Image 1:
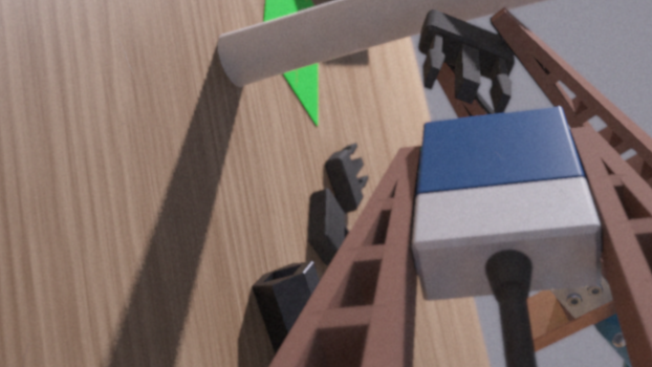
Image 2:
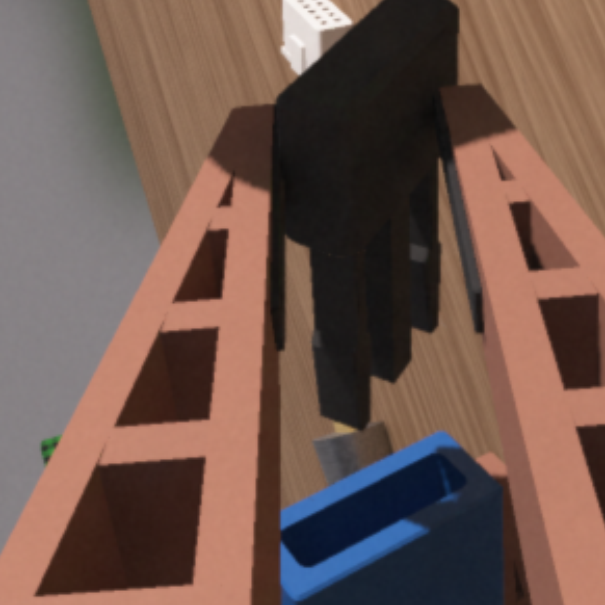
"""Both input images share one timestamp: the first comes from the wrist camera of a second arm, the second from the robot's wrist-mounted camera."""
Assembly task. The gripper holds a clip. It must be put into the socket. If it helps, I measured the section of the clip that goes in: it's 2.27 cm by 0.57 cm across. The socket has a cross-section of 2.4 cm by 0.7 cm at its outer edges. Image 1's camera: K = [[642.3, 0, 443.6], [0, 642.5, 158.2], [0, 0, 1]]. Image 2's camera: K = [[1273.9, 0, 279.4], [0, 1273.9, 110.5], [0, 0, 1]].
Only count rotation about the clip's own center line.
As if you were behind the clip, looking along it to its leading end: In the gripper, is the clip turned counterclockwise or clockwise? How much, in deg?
clockwise, 31°
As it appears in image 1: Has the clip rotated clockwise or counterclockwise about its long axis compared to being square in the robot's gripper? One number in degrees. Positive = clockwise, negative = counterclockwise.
-31
